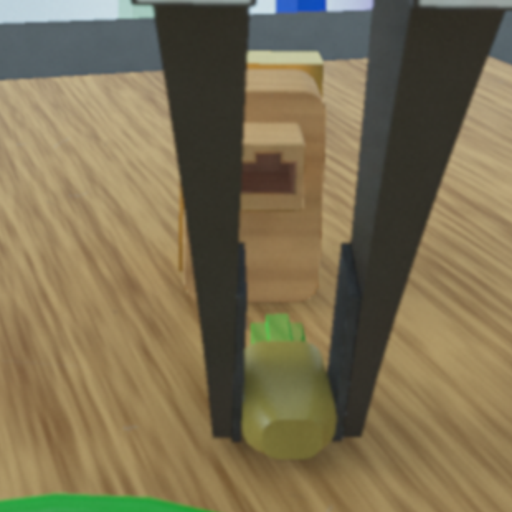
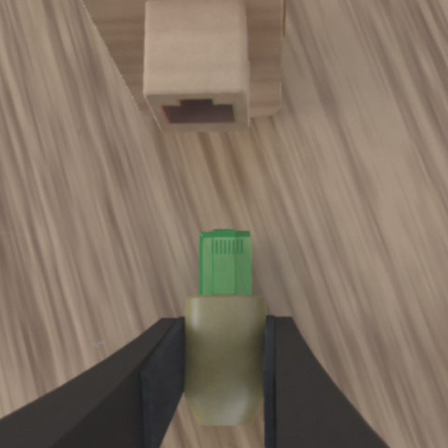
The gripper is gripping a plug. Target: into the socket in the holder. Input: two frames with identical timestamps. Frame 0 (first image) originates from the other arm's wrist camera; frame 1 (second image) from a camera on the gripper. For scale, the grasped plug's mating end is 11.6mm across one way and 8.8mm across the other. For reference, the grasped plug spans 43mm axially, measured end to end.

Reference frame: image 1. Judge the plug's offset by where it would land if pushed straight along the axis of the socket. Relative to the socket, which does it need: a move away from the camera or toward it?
toward

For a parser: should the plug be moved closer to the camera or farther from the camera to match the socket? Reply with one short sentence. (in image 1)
It should be moved closer to the camera.

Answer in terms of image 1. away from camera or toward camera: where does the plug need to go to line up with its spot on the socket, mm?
toward camera, 32.8 mm
